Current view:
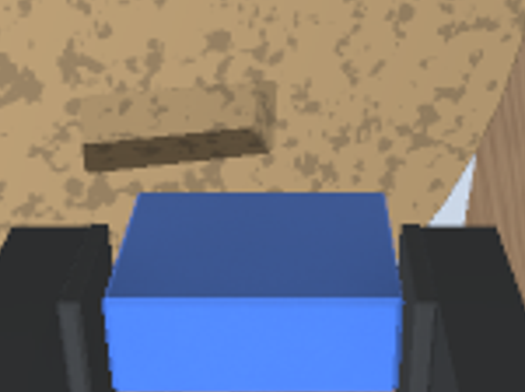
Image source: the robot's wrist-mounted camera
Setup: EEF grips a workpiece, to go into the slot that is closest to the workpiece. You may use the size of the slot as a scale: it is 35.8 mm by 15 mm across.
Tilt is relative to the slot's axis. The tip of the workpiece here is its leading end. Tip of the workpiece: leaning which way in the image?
Right
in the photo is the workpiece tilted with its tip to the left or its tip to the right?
right
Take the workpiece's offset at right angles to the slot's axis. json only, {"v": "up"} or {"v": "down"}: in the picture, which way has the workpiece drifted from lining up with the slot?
{"v": "up"}
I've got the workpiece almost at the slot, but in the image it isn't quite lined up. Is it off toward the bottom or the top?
top
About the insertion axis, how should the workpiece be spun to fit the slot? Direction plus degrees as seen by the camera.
CW 3°
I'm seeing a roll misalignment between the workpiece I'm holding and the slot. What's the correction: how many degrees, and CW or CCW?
3° CW
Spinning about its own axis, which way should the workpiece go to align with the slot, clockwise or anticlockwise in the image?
It should go clockwise.
